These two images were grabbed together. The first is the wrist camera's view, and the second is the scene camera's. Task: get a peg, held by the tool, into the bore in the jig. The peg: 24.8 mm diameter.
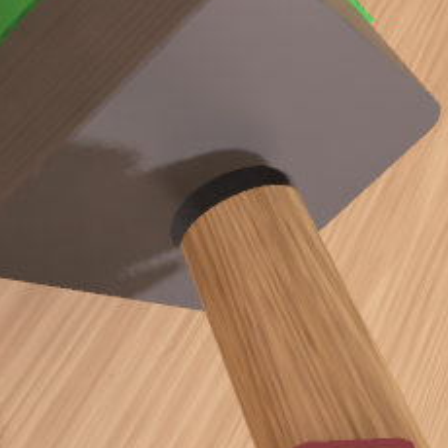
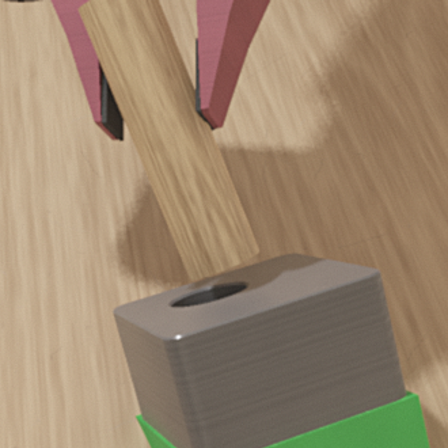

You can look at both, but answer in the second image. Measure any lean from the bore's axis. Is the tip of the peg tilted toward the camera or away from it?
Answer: toward
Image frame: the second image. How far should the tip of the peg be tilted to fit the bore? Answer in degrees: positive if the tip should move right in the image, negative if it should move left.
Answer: -8.1°
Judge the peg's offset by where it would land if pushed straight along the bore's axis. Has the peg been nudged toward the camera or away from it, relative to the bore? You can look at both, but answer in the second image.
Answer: Toward it
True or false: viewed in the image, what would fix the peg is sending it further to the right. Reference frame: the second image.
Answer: False
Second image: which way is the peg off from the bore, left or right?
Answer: right
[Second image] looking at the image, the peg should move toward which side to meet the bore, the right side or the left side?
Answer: the left side
